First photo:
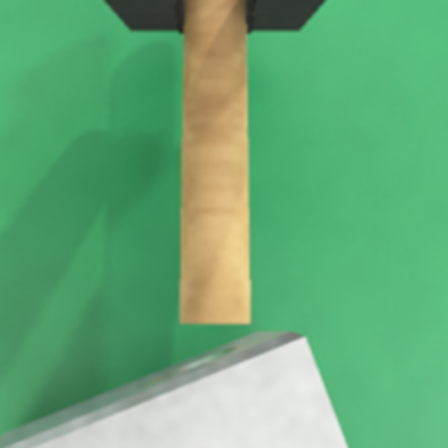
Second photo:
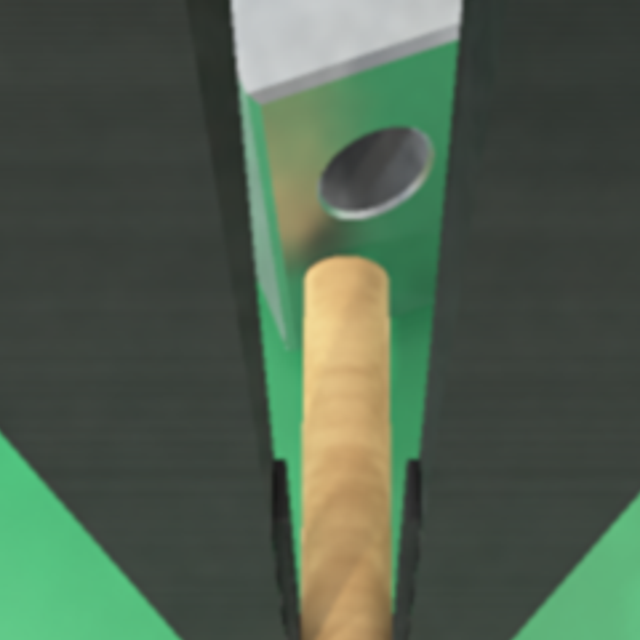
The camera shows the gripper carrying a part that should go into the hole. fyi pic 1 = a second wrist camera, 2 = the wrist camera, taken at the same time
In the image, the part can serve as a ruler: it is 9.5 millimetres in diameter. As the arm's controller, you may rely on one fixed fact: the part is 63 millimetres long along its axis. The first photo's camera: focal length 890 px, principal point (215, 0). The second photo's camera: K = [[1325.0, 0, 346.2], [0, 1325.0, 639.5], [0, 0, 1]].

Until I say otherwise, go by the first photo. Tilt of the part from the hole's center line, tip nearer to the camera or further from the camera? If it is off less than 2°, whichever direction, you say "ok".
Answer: ok

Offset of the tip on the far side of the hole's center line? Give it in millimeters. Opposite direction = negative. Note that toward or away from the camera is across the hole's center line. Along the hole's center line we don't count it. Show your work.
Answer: The first photo: tip at (215, 323), hole at (189, 366)
The second photo: tip at (346, 282), hole at (375, 174)
Let g be the gap along the axis, d the offset away from the first photo's camera, and s the offset to the right in the first photo
s ≈ 4.8 mm
In the first photo it looks 3.8 mm out along the axis: 1.0 g + 0.04 d = 3.8
In the second photo it looks 8.9 mm out along the axis: 0.81 g + 0.57 d - 0.17 s = 8.9
Solving: g = 3.3 mm, d = 12.3 mm
Answer: +12.3

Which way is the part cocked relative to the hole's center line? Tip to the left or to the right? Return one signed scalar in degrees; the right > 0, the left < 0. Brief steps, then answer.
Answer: Tip at (215, 323)
30 mm back along its center line: (215, 106)
If it were straight, that would be at (142, 118)
The difference has a component of 71.9 px to the right
At about 6.84 px/mm, that's 71.9 / 6.84 = 10.5 mm
Its tail end leans asin(10.5 / 30) = 20° that way, so its tip points to the left
Answer: -20

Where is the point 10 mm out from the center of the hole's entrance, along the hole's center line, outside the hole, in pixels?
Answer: (161, 285)

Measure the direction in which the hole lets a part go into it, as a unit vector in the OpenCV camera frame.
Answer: [0.35, 0.88, -0.31]

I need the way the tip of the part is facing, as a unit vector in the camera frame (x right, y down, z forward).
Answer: [0.00, 0.94, -0.34]

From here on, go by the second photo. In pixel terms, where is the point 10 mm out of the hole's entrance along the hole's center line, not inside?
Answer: (410, 247)

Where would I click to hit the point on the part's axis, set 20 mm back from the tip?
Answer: (346, 437)

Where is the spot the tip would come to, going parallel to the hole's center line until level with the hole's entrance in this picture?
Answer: (336, 259)

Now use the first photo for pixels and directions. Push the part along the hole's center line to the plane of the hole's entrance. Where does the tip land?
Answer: (223, 348)

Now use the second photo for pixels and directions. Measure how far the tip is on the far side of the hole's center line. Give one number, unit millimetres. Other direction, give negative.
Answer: +10.7

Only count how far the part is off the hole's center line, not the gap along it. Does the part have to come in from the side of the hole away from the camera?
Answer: Yes
